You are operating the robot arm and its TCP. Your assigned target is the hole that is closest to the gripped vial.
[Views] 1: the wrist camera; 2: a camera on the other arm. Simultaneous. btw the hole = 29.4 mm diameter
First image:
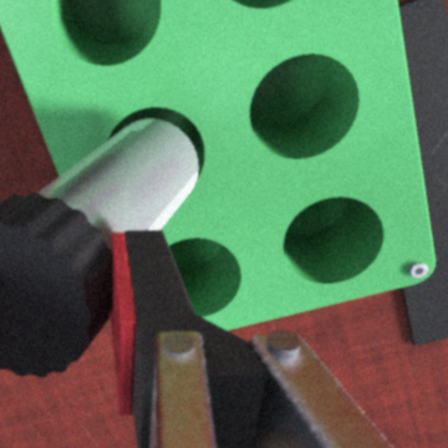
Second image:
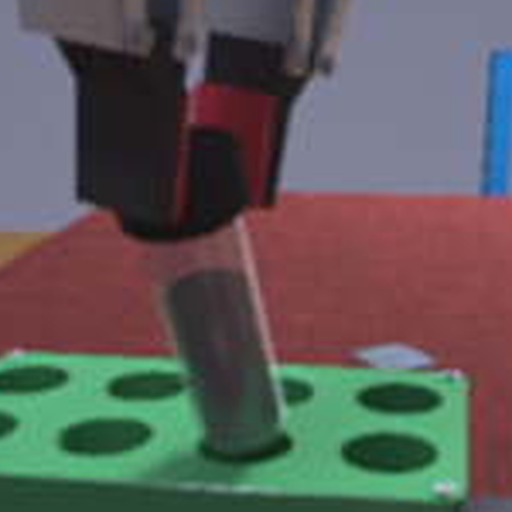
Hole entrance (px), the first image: [154, 156]
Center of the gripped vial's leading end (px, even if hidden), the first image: [154, 163]
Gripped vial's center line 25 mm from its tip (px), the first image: [123, 193]
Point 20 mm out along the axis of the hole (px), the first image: [155, 180]
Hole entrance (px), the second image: [244, 443]
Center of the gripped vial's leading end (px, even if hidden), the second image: [243, 424]
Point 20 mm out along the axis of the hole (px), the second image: [241, 380]
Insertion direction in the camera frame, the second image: [-0.01, 0.90, 0.44]
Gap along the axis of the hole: 6.2 mm
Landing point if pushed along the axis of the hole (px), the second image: [243, 444]
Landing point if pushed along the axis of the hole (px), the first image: [154, 156]
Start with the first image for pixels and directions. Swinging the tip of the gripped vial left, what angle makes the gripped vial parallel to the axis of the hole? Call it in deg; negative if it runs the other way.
19
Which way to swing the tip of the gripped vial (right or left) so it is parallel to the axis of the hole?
Left
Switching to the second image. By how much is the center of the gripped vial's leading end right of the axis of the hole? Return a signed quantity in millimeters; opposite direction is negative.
-0.1
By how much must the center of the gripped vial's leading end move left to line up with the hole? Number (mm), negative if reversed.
-0.1
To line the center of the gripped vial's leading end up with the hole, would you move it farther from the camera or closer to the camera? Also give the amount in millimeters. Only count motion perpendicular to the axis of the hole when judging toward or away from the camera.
0.1 mm farther
